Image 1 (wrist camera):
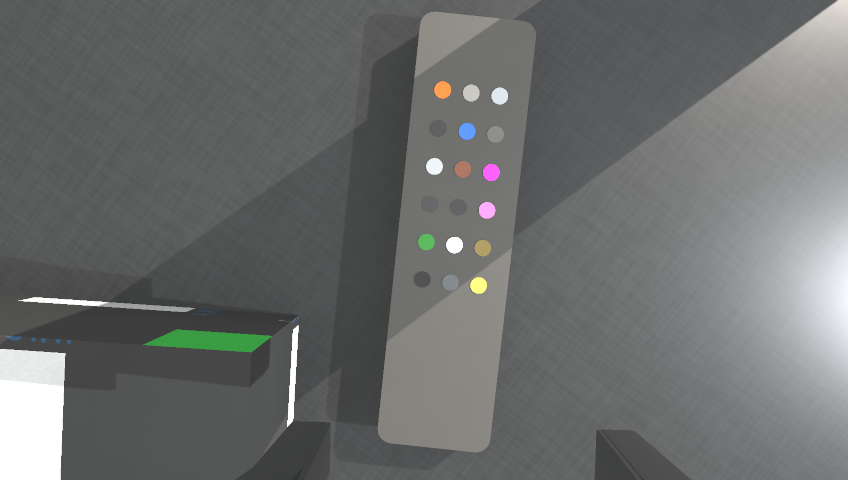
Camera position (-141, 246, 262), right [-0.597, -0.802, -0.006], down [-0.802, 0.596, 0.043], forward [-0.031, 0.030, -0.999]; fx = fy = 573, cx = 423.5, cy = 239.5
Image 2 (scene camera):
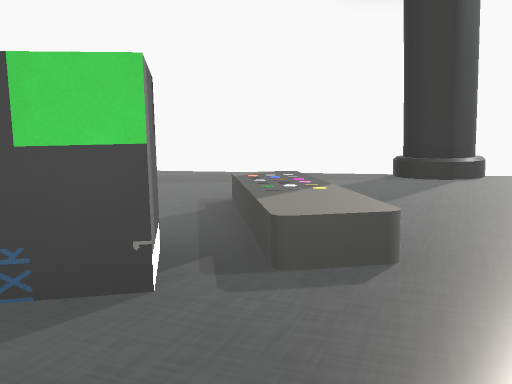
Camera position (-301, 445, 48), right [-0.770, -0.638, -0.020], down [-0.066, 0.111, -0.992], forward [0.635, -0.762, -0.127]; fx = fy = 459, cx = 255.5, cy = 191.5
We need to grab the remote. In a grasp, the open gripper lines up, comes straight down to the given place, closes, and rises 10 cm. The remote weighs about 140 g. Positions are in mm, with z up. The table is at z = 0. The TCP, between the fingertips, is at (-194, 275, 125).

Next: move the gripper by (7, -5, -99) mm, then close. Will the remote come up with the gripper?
No.

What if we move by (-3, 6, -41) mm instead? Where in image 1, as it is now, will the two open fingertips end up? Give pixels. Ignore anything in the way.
(343, 422) and (546, 427)

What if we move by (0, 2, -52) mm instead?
(352, 395) and (544, 400)
